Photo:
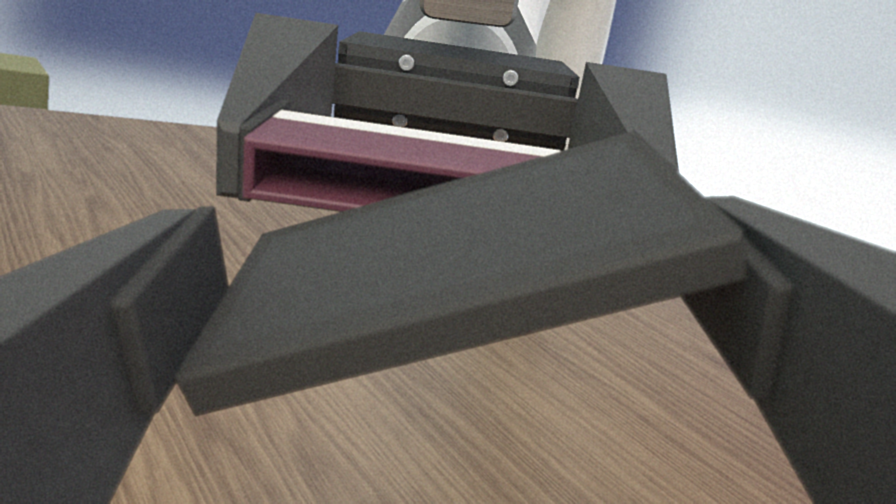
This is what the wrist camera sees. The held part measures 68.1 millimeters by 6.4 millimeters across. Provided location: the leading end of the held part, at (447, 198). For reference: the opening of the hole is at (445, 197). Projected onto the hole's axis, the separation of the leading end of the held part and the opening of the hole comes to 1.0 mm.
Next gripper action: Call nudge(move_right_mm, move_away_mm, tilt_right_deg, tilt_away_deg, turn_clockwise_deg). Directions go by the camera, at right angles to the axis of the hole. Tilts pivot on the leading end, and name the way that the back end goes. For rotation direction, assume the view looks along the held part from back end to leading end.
nudge(-0.4, 0.2, -2, -2, 24)

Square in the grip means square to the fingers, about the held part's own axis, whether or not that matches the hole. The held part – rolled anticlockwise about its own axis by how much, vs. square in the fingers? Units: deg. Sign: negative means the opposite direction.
+15

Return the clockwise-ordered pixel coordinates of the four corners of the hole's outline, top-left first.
(253, 149), (640, 205), (630, 244), (252, 190)

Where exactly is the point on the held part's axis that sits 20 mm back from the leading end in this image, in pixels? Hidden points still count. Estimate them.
(449, 243)

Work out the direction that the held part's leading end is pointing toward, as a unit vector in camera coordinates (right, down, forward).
[0.00, -0.41, 0.91]

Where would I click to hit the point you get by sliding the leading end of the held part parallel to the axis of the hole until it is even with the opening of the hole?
(448, 197)

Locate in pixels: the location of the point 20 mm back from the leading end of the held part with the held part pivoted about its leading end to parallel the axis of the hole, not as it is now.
(444, 239)

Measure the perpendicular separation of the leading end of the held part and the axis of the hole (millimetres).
0
